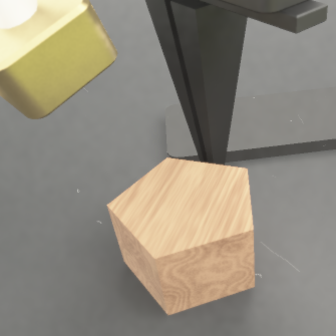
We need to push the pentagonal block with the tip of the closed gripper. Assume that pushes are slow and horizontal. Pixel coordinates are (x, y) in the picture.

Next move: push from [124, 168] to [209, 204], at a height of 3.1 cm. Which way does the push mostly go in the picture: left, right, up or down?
right

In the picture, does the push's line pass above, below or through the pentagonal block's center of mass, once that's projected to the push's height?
Above it

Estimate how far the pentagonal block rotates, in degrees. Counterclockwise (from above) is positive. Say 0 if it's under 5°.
-29
